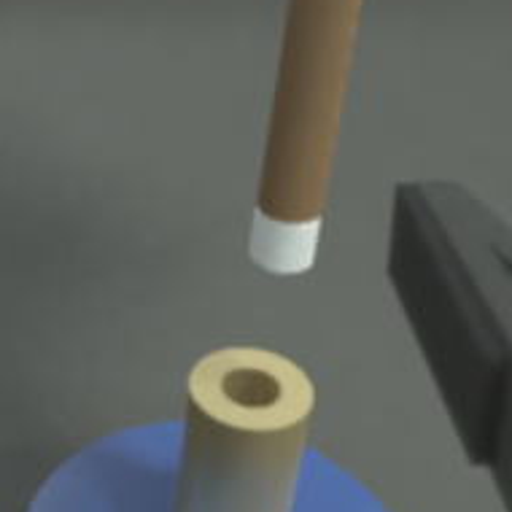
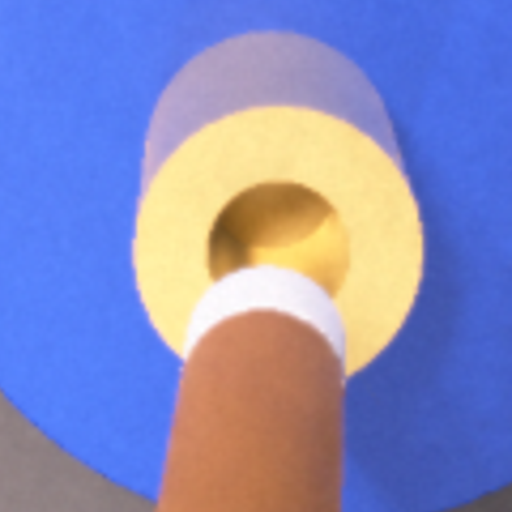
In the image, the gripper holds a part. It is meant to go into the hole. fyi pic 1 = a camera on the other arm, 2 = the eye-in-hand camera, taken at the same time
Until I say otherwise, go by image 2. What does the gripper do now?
Tilt the part's tail end 3° right and 3° up in the image, pivoting on its leading end. Move the part 1.5 mm right. Then guide it straight in.
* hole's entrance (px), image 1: [251, 387]
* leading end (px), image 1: [279, 260]
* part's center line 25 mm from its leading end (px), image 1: [300, 139]
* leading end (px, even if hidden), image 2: [267, 340]
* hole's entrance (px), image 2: [278, 253]
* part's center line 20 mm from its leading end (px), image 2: [258, 427]
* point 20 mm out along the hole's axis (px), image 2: [283, 309]
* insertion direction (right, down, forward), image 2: [0.00, -0.42, 0.91]
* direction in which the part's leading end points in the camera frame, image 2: [0.05, -0.47, 0.88]
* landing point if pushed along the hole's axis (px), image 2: [261, 250]
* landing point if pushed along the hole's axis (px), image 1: [257, 386]

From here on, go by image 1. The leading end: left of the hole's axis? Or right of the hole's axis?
right

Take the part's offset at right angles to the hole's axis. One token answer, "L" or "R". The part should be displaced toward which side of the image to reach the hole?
L
